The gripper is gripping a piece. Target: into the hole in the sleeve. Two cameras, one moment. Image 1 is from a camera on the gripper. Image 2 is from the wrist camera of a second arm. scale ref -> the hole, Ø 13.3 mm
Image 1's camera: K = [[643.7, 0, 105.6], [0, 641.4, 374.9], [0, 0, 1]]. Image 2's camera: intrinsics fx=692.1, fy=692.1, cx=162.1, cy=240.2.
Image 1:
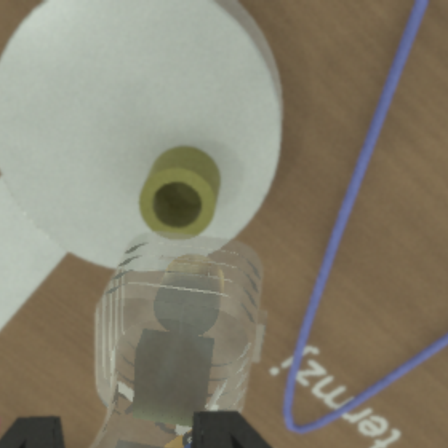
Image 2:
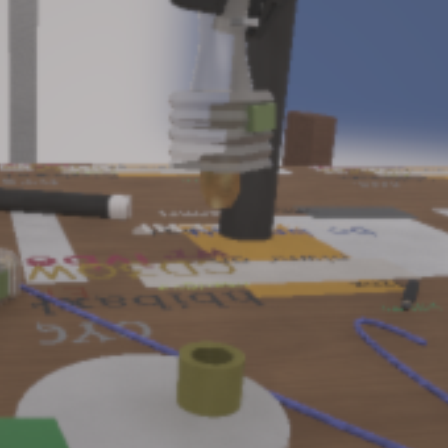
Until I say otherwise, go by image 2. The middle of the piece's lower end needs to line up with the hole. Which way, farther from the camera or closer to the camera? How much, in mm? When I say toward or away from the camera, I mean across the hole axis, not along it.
closer, 12.6 mm
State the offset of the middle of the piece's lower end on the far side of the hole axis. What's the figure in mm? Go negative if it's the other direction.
12.6
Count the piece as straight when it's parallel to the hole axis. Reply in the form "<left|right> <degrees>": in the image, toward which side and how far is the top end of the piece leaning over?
left 3
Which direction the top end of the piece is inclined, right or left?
It is inclined to the left.
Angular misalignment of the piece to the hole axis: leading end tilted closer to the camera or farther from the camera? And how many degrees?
closer, 1°
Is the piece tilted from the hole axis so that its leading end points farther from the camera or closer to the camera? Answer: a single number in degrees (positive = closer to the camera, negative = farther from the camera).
1
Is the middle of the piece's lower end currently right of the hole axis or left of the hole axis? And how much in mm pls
left, 1.1 mm
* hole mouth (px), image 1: [176, 205]
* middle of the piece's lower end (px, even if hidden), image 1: [196, 271]
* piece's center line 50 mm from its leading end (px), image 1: [151, 428]
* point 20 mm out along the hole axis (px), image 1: [165, 241]
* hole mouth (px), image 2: [212, 354]
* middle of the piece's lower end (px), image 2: [219, 205]
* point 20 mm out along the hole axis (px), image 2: [216, 294]
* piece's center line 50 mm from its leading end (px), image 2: [222, 39]
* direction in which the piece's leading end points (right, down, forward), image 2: [0.01, 0.97, 0.24]
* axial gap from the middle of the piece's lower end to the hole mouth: 45.0 mm
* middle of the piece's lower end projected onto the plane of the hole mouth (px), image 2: [209, 339]
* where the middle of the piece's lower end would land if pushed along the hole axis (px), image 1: [217, 182]
